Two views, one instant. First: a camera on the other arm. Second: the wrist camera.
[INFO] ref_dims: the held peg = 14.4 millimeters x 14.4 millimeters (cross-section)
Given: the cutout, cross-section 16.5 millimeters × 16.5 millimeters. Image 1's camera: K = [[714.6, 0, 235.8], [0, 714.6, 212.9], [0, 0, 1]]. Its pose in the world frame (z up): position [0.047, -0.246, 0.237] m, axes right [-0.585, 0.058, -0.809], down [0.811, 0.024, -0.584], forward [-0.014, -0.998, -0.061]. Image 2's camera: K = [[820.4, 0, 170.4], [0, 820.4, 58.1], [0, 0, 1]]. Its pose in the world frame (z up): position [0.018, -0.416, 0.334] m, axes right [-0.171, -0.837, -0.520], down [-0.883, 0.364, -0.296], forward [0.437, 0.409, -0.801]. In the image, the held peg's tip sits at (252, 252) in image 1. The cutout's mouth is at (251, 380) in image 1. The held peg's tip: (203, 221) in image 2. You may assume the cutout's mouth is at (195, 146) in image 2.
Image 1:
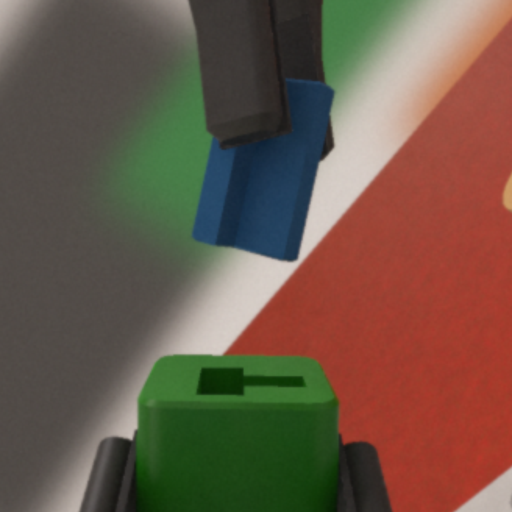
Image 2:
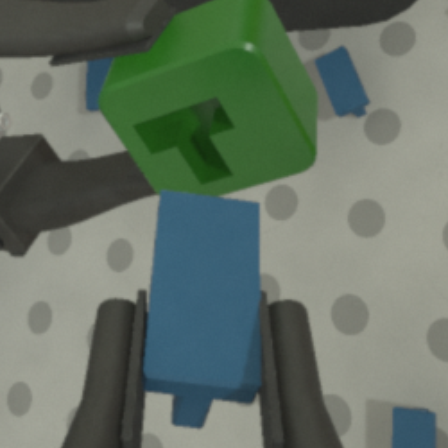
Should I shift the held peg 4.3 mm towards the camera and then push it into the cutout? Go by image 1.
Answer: Not yet. Tilt the held peg's rear end 11° left, pivoting on its leading end. Roll it 36° counterclockwise, as seen from its rear end. Then make that move, and guide it straight in.
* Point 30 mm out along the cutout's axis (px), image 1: (254, 187)
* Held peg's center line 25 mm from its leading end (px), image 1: (285, 99)
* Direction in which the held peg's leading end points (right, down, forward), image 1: [-0.21, 0.98, 0.03]
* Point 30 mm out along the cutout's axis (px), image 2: (167, 281)
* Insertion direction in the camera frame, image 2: [0.16, -0.55, 0.82]
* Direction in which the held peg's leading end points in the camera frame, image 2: [0.07, -0.70, 0.71]
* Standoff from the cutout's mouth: 19.6 mm
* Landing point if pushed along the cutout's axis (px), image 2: (217, 139)
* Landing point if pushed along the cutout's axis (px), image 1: (250, 373)

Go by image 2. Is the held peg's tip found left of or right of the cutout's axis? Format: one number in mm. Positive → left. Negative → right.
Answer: -3.5

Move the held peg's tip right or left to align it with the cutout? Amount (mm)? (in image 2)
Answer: Left, 3.5 mm
